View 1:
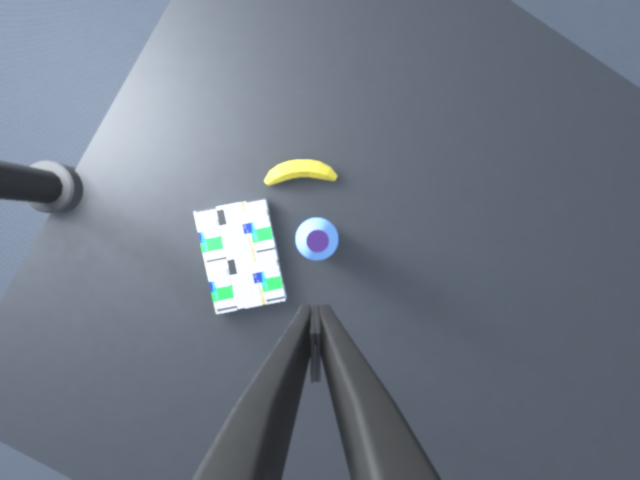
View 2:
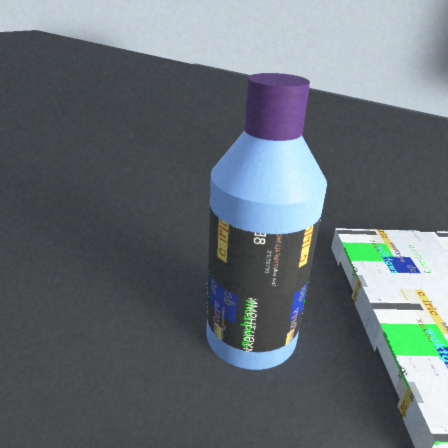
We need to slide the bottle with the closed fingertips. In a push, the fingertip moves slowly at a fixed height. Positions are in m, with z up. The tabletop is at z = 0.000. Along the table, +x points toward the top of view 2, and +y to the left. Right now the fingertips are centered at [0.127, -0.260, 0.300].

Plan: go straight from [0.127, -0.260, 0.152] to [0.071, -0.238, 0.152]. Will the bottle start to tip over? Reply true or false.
true
